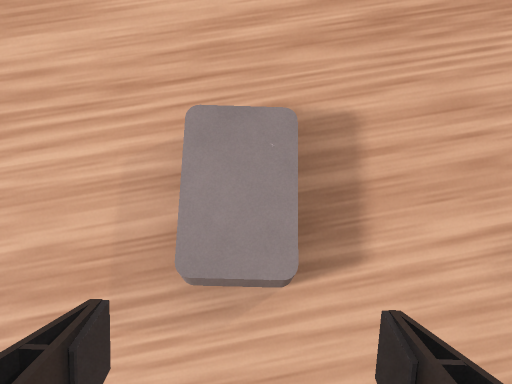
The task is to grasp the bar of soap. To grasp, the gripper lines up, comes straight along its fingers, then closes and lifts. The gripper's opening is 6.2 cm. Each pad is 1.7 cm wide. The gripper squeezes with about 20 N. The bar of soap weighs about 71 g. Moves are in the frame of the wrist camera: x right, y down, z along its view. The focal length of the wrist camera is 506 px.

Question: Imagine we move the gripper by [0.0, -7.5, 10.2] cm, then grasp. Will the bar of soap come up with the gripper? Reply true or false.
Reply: false

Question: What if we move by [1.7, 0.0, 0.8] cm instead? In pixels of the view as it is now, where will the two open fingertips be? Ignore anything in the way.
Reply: [188, 325] and [438, 335]

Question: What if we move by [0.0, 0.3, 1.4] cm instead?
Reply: [125, 331] and [363, 339]

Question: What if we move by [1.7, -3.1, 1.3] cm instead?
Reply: [191, 201] and [431, 211]

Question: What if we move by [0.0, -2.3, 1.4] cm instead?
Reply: [126, 230] and [364, 239]

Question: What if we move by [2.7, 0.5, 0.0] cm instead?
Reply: [229, 357] and [495, 367]
